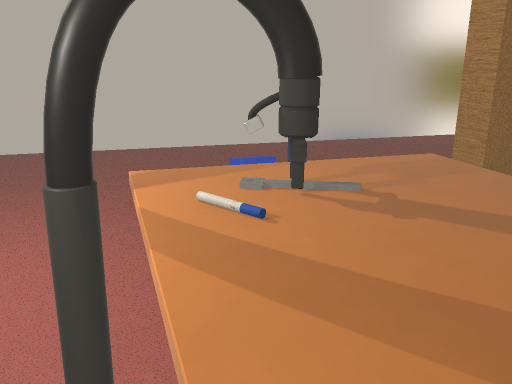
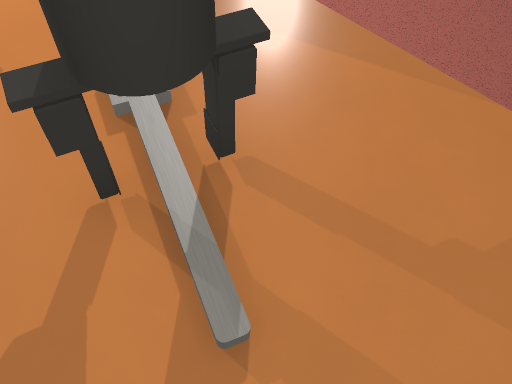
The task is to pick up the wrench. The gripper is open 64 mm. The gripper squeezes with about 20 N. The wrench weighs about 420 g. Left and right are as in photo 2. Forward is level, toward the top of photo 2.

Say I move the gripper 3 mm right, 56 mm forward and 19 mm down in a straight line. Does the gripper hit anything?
Yes
